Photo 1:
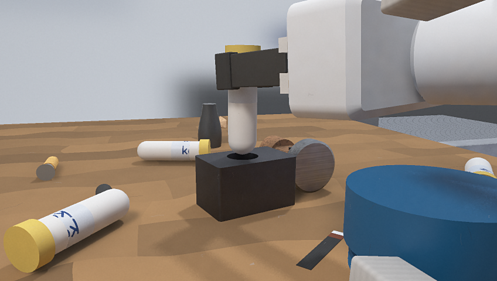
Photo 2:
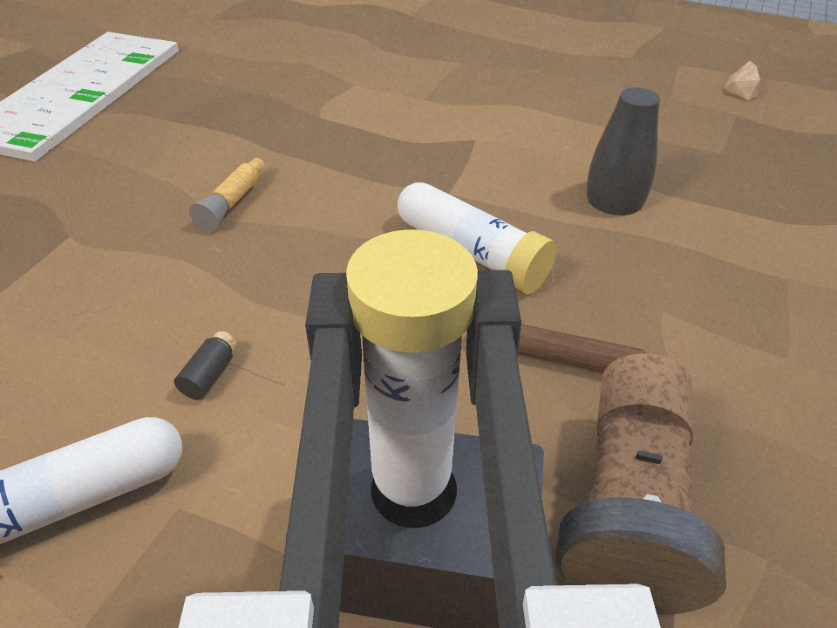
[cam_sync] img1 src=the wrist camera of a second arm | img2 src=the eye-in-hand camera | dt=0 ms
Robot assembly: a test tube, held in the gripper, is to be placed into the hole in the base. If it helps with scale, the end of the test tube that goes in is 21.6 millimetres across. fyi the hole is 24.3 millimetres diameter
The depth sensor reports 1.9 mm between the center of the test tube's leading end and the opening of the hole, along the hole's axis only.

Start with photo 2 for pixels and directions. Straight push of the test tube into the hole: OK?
Yes. It's lined up and straight, so slide it straight in.
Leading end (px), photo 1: [242, 153]
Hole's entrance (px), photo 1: [242, 156]
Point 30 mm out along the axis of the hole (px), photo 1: [242, 117]
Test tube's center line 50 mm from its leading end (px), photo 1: [242, 87]
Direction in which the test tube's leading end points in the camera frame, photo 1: [-0.01, 0.98, 0.20]
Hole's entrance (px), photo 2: [413, 488]
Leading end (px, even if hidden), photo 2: [411, 485]
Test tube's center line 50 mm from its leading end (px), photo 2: [411, 369]
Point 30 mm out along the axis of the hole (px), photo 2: [413, 425]
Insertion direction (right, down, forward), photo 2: [0.00, 0.71, 0.71]
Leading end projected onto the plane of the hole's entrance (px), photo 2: [411, 489]
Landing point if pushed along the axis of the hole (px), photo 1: [242, 156]
